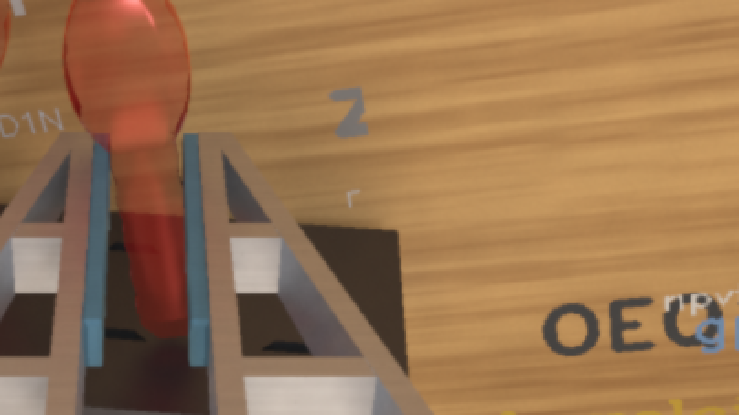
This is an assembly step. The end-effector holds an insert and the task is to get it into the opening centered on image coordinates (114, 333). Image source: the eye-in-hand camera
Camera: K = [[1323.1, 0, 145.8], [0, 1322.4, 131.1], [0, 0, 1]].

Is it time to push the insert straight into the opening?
No. Tilt the insert's rear end 8 deg right, pivoting on its leading end. Roll it 7 deg clockwise, as seen from its rear end. Move the insert 8 mm left and 1 mm away from the camera. Then push it straight in.
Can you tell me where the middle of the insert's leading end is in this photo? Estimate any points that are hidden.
(174, 335)
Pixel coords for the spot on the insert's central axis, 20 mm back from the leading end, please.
(154, 217)
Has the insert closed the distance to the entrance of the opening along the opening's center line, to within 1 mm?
Yes
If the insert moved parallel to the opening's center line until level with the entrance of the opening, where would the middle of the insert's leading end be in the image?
(174, 339)
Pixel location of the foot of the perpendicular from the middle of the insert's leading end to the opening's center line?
(114, 329)
